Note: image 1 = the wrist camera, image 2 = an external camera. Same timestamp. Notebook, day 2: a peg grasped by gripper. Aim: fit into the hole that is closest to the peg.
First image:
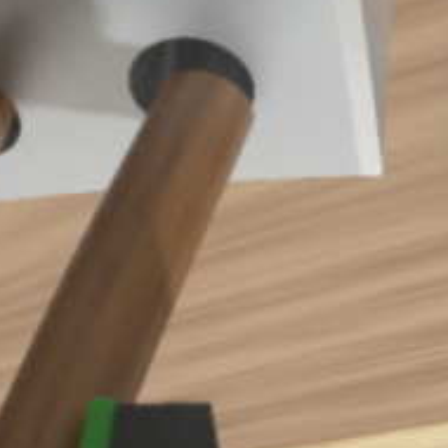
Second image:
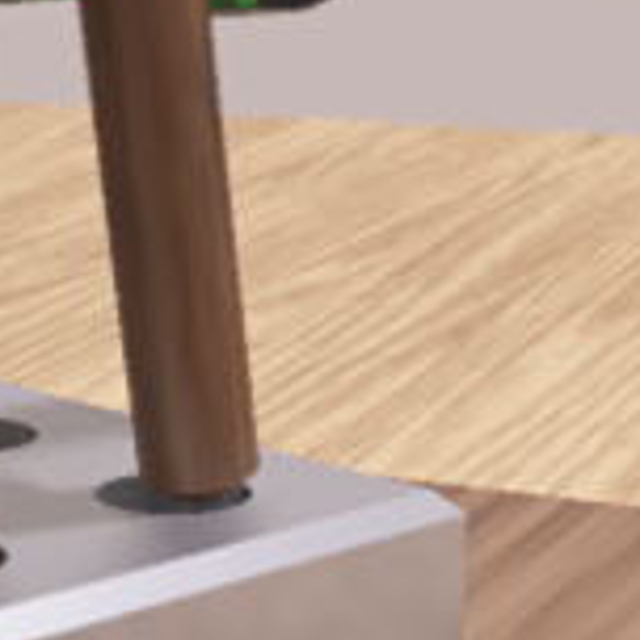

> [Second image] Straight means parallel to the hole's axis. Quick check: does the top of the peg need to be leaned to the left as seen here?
No.
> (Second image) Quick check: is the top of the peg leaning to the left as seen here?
Yes.
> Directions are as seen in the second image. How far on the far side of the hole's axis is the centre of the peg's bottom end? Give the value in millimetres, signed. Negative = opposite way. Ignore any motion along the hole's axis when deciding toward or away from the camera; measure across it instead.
0
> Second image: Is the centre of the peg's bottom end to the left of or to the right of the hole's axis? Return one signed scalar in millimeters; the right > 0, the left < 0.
2
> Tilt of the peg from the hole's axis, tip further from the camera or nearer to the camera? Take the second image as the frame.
further
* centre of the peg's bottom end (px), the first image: x=210, y=100
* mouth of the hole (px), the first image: x=190, y=87
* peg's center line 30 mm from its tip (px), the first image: x=84, y=369
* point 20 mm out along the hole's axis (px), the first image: x=146, y=247
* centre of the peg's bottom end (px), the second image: x=200, y=481
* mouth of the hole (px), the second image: x=173, y=492
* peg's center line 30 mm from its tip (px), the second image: x=155, y=100
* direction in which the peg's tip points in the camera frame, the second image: [0.14, 0.90, 0.41]
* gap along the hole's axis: 1 mm
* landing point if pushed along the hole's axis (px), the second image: x=200, y=491
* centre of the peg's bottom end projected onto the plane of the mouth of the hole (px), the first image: x=211, y=95
